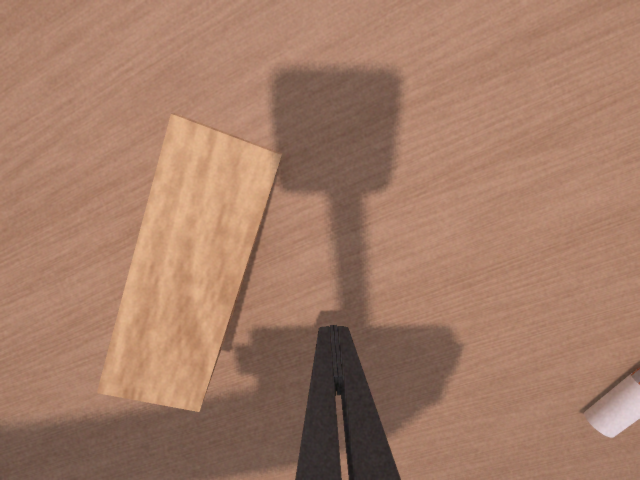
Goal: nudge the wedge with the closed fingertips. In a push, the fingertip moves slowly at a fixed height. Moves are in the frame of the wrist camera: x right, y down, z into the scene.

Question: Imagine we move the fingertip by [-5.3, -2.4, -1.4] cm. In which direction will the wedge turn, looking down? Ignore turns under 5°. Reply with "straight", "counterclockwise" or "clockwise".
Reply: counterclockwise

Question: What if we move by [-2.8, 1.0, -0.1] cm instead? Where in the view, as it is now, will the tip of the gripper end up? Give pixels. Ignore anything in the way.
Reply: [273, 356]

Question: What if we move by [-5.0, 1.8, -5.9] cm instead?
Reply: [149, 478]

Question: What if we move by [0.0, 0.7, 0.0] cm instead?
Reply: [332, 349]

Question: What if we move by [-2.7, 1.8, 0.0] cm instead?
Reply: [274, 371]

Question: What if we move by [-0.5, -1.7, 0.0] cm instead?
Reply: [322, 297]
